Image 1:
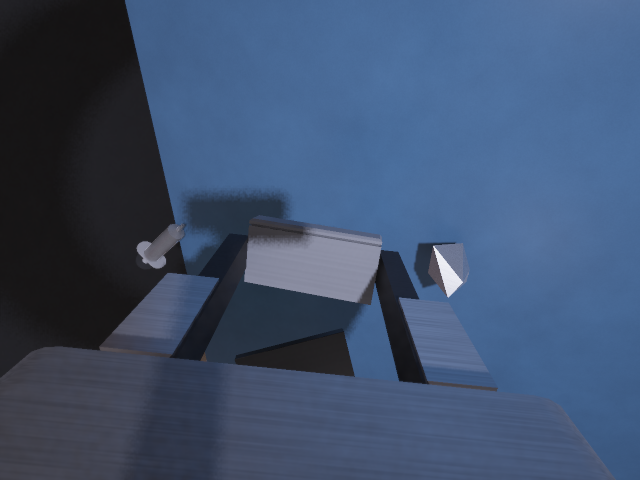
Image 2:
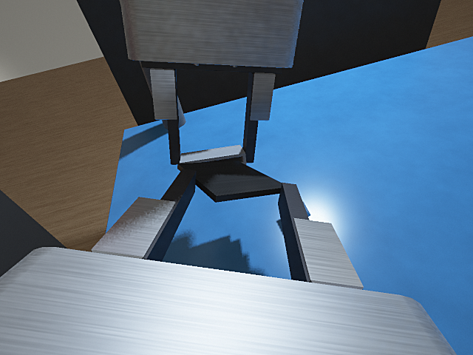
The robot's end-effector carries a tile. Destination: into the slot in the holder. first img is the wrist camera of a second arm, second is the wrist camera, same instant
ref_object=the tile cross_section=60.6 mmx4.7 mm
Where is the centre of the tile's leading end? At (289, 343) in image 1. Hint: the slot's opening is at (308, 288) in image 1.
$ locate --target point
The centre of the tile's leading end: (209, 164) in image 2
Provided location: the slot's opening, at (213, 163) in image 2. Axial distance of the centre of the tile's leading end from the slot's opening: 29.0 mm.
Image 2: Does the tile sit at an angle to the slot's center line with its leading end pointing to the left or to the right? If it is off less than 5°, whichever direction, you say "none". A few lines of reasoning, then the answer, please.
Leading end at (209, 164)
50 mm back along its center line: (236, 181)
If it were straight, that would be at (213, 186)
The difference has a component of 23.8 px to the right
At about 1.32 px/mm, that's 23.8 / 1.32 = 18.0 mm
Its tail end leans asin(18.0 / 50) = 21° that way, so its leading end points to the left
So: Left

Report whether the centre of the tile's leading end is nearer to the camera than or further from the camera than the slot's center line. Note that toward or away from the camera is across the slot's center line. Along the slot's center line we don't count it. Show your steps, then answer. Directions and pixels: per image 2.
Image 2: leading end at (209, 164), slot at (213, 163)
Image 1: leading end at (289, 343), slot at (308, 288)
Let g be the gap along the axis, d the offset away from image 2's camera, and s the offset to the right in image 2
s ≈ -4.4 mm
In image 2 it looks -0.4 mm out along the axis: 0.33 g + 0.94 d + 0.02 s = -0.4
In image 1 it looks 30.5 mm out along the axis: 0.93 g - 0.37 d + 0.07 s = 30.5
Solving: g = 29.0 mm, d = -10.5 mm
So: Nearer

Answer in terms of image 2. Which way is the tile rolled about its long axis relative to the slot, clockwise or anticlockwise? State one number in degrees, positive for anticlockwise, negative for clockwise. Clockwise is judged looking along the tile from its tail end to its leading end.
-13
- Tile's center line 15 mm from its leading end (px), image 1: (296, 367)
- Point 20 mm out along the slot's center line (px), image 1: (304, 321)
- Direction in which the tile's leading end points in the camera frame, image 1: [-0.23, -0.95, -0.19]
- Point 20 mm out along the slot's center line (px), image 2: (215, 170)
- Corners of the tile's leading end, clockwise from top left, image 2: (177, 163), (237, 160), (237, 165), (177, 168)
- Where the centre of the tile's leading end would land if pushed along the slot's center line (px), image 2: (207, 155)
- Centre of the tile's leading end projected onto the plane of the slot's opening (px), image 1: (295, 294)

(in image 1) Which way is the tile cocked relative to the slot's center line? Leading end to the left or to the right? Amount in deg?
Left, 21°

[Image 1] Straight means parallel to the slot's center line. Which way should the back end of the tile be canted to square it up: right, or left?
It should be canted left.
